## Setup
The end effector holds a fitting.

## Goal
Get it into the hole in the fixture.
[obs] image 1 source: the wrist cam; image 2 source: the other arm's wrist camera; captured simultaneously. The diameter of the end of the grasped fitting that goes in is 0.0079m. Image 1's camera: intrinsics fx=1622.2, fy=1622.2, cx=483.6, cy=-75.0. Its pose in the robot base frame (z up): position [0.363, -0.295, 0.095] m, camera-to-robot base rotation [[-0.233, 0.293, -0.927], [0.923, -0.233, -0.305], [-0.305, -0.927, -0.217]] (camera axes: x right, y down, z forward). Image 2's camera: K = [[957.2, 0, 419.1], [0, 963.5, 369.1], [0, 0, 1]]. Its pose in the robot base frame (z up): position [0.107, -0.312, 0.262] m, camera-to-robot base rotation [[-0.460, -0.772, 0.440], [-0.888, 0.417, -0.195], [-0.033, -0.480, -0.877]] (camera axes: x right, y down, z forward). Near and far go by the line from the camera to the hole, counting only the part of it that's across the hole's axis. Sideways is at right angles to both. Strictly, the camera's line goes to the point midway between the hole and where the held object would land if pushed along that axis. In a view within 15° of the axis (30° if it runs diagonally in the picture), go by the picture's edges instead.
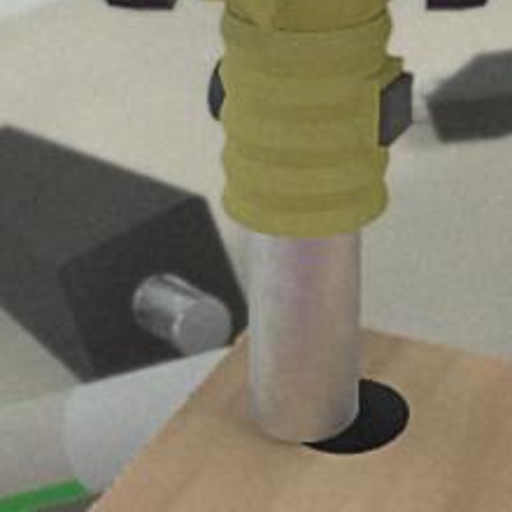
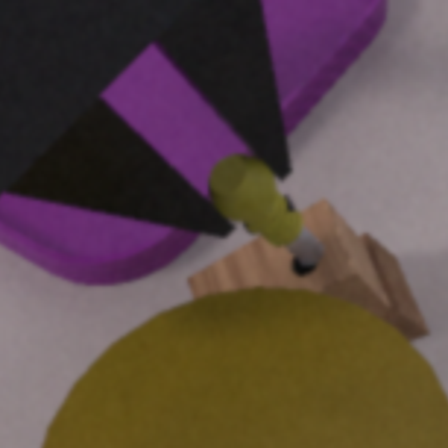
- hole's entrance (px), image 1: x=348, y=415
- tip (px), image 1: x=304, y=411
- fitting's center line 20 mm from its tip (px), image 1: x=305, y=163
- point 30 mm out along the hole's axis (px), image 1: x=342, y=40
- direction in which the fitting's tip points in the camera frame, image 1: [-0.04, 0.95, 0.30]
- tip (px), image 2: x=311, y=253
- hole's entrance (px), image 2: x=304, y=262
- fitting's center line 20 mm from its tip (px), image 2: x=278, y=222
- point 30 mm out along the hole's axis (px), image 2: x=251, y=210
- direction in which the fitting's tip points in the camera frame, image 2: [0.34, 0.30, 0.89]
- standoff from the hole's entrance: 0.03 cm
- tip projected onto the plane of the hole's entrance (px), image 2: x=312, y=253
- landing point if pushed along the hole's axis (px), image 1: x=304, y=415
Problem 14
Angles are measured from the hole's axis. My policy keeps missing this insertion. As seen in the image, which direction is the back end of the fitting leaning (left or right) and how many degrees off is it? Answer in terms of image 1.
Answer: Right, 2 degrees
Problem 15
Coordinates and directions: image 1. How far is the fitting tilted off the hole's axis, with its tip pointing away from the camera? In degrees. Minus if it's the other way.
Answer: -2
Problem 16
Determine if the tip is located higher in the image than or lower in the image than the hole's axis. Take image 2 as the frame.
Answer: higher
